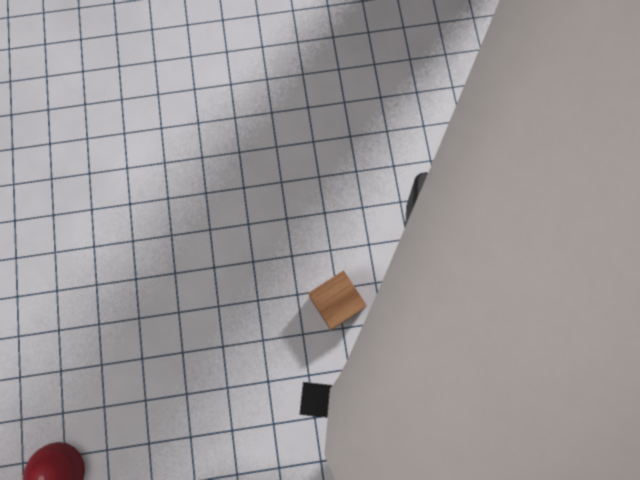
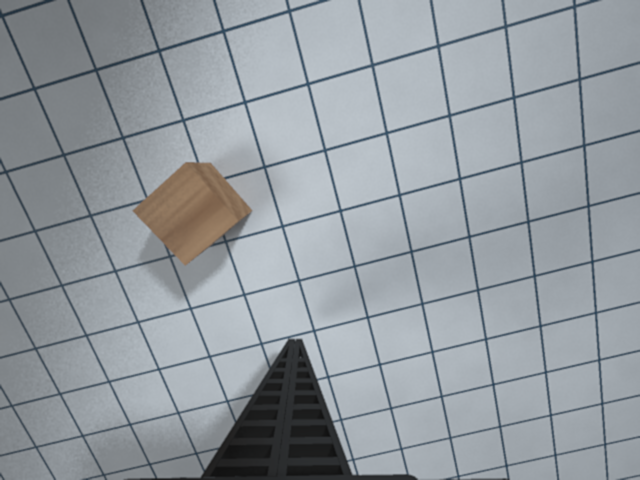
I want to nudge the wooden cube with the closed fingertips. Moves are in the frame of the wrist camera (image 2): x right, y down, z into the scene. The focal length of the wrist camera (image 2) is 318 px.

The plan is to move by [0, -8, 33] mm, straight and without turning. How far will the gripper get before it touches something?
About 18 mm

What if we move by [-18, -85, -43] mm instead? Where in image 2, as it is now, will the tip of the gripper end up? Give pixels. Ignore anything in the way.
[222, 96]

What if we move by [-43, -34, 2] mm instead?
[196, 261]

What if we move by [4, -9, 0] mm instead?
[305, 321]
